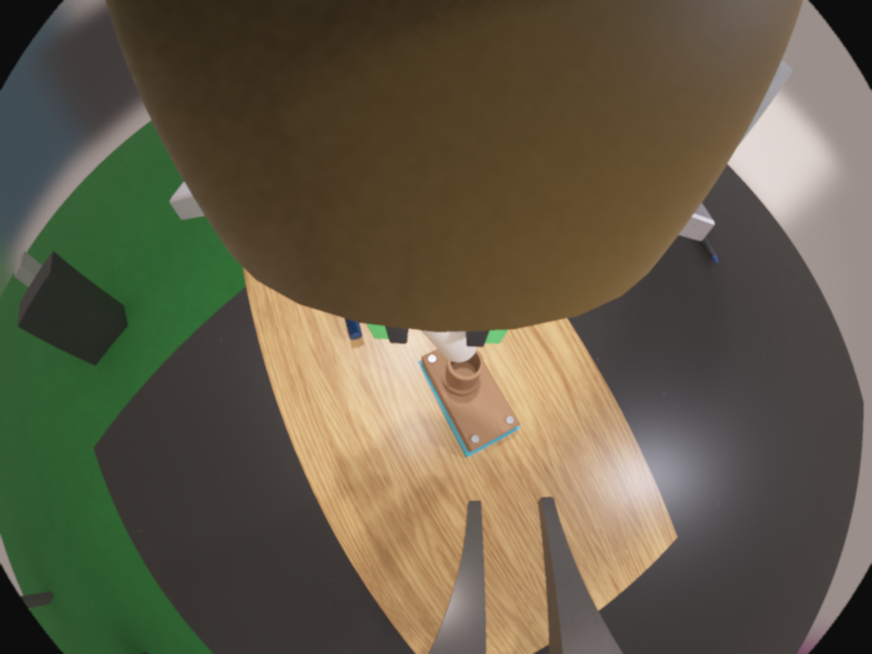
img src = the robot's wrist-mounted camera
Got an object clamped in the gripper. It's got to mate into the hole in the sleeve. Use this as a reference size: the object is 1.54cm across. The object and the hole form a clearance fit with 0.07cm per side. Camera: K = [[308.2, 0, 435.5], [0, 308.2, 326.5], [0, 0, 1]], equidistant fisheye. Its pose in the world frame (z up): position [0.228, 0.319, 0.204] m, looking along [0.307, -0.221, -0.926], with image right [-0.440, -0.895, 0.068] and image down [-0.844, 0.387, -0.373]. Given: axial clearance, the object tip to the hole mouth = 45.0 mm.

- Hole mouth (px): [465, 362]
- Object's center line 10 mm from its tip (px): [454, 336]
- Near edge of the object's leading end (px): [455, 361]
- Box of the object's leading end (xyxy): [440, 325, 477, 362]
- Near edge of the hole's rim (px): [462, 376]
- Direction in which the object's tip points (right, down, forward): [0.23, 0.31, 0.92]
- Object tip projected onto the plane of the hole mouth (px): [451, 378]
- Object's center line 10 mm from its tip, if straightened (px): [460, 332]
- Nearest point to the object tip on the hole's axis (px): [476, 322]
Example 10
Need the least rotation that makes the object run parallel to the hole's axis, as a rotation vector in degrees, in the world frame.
[17, 2, -2]
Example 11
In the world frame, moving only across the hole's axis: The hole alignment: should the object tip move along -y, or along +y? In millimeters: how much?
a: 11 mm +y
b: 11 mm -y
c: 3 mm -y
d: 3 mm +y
b
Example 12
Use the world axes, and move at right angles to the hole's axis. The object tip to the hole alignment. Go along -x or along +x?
+x
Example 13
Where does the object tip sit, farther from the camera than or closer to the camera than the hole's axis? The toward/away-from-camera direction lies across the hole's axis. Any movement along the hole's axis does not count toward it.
Closer
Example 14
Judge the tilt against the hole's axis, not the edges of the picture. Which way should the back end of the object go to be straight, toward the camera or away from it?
Away from the camera, by 12.6°.
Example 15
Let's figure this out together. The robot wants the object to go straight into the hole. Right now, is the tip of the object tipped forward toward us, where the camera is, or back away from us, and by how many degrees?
Back away from us, 12.6 degrees.
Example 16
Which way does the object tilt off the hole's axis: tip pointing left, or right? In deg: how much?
11.6 degrees right
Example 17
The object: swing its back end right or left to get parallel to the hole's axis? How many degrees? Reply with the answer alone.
11.6 degrees right
